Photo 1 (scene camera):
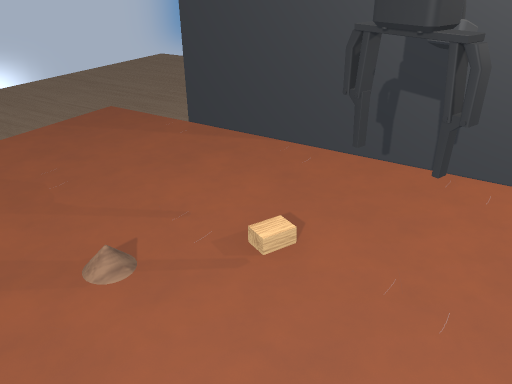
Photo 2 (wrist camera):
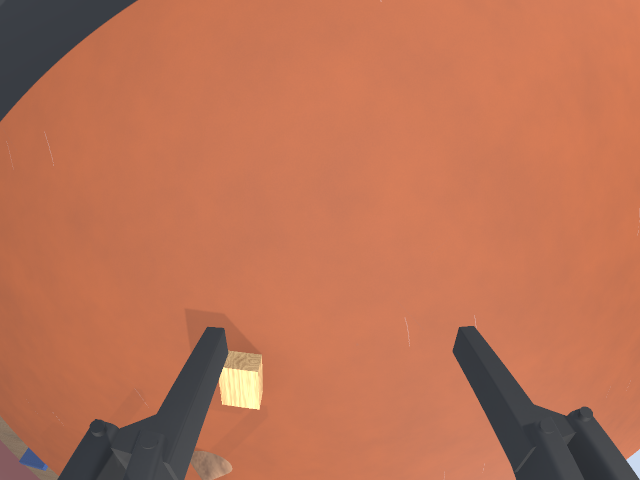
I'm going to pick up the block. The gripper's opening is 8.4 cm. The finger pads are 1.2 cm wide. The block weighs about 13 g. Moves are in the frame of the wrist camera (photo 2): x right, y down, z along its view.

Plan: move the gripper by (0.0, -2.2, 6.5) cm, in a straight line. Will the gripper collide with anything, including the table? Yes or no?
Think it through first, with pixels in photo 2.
Path of the gripper's tip: (344, 345) to (335, 266)
Height above the table: 8.7 cm to 1.9 cm
Nothing is in the way.
Answer: No

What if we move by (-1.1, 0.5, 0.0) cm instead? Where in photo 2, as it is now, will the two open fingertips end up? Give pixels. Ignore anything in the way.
(198, 352) and (426, 355)

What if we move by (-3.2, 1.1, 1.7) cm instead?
(170, 348) and (365, 357)

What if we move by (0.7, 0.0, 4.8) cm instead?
(266, 312) and (430, 311)

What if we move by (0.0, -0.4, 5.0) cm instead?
(253, 304) and (417, 304)

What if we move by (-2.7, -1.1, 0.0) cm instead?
(158, 308) and (386, 316)

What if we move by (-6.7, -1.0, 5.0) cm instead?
(140, 287) and (288, 294)

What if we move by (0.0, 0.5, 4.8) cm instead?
(253, 322) and (418, 322)

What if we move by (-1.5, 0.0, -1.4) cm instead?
(172, 350) and (430, 356)
